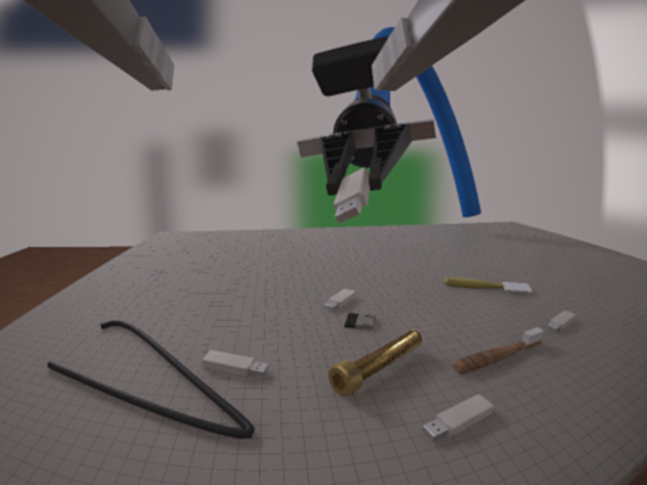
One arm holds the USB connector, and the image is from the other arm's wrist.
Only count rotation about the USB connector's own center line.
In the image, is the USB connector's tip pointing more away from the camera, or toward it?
Toward

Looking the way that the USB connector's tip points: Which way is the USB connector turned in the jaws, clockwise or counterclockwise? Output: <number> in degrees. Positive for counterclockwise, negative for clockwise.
-20
